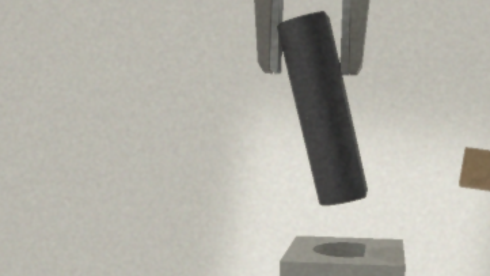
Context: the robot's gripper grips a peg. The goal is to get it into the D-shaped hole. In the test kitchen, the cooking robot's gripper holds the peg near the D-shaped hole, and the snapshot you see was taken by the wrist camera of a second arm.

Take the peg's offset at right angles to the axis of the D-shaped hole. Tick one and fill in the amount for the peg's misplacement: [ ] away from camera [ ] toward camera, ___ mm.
Away from camera, 8.4 mm
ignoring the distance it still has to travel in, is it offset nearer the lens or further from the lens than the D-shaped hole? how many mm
further from the lens, 8.4 mm
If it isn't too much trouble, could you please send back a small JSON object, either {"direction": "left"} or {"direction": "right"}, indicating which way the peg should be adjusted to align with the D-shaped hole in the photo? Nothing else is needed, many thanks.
{"direction": "left"}
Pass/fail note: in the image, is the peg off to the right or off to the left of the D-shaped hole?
Off to the right
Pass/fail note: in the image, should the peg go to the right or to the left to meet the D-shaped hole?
To the left
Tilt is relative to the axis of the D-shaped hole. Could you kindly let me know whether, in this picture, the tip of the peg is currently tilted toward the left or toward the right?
The tip is tilted toward the right.
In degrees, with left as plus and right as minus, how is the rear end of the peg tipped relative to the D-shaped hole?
+14.2°
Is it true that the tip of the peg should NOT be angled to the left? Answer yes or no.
no
